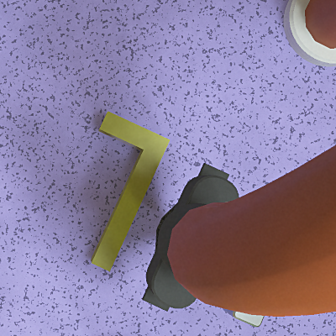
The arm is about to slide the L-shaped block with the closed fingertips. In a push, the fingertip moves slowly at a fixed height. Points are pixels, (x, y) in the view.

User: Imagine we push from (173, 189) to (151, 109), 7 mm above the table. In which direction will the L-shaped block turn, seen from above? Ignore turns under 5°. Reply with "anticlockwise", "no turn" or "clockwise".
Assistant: anticlockwise

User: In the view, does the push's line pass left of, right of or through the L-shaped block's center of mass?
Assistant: Right of it

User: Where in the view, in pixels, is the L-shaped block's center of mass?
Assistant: (128, 183)

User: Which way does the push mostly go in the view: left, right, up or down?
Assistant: up
